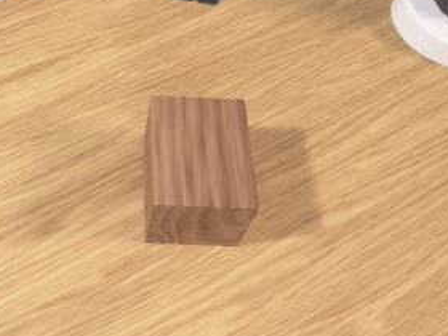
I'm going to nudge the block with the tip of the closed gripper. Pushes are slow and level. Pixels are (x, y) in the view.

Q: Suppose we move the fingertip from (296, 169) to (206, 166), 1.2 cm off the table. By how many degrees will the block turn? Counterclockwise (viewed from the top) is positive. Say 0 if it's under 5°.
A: 31
